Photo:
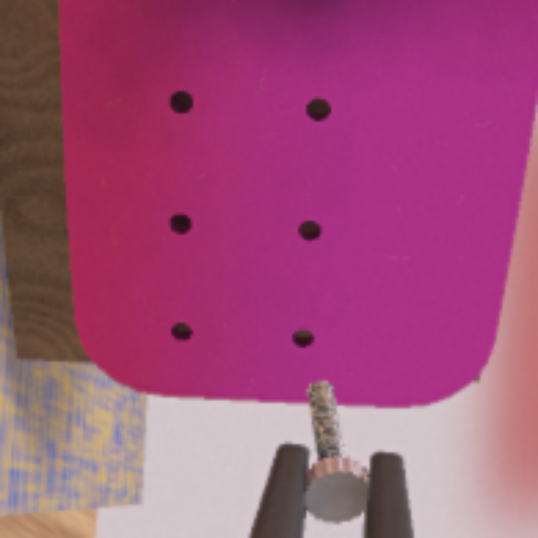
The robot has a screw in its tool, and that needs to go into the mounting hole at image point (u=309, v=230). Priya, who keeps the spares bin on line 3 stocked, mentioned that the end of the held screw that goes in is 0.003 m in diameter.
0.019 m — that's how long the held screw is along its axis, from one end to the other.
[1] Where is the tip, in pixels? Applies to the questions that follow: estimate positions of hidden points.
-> (320, 391)
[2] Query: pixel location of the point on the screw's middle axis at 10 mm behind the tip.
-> (329, 444)
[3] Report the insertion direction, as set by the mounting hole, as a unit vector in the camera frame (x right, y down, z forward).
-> [-0.07, -0.55, 0.83]
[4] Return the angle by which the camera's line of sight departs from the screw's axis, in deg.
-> 36
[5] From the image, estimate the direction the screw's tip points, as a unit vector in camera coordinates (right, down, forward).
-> [-0.17, -0.52, 0.84]
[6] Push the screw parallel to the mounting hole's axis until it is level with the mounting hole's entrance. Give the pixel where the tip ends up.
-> (321, 143)
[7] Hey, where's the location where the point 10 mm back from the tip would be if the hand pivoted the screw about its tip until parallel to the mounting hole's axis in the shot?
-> (320, 446)
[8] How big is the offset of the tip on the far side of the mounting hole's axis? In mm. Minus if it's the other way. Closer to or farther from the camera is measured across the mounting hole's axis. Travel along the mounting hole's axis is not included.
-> -17
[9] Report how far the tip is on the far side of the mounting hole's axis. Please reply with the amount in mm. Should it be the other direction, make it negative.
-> -17
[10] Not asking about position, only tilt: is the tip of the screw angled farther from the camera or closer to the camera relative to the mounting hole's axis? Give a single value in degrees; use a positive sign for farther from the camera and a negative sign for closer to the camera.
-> +2
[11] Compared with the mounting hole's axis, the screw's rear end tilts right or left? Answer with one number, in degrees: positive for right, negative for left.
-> +6
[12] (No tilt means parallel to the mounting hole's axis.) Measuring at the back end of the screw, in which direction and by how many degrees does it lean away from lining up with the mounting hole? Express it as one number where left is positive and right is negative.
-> -6°
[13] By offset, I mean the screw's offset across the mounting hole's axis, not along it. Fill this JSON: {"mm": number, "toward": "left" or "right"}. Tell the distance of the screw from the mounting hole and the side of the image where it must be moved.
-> {"mm": 2, "toward": "left"}
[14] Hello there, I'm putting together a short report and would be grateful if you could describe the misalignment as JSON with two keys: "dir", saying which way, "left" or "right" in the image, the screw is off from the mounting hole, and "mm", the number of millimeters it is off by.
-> {"dir": "right", "mm": 2}
